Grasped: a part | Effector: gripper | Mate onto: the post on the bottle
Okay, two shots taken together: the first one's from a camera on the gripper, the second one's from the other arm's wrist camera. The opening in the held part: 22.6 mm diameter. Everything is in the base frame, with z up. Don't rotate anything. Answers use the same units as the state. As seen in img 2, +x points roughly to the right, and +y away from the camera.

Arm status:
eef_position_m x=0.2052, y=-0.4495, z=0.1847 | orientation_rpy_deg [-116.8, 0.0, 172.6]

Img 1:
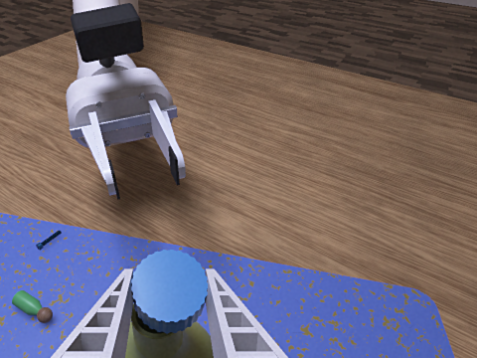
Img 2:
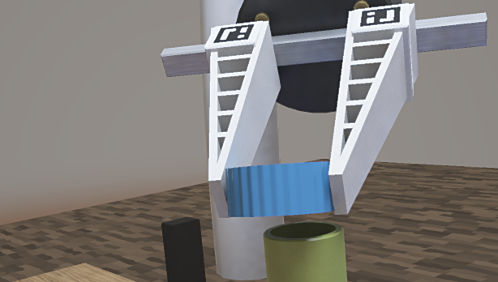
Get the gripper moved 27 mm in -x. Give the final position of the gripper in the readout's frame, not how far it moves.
x=0.1782, y=-0.4495, z=0.1847
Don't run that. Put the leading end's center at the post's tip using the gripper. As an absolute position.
x=0.2101, y=-0.4465, z=0.1793
